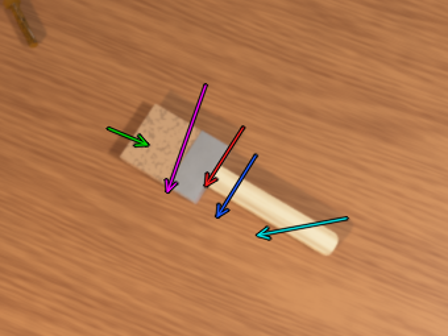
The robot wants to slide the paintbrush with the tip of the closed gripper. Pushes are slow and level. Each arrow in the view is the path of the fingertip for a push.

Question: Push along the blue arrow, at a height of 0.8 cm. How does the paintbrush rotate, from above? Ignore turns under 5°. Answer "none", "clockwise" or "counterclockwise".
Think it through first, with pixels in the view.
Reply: The push goes from [255, 155] to [217, 216].
In the view, it goes mostly down.
The center of mass is at [212, 175].
The push's line passes right of the center of mass.
Pushing down, right of the center of mass, turns it clockwise.
Answer: clockwise
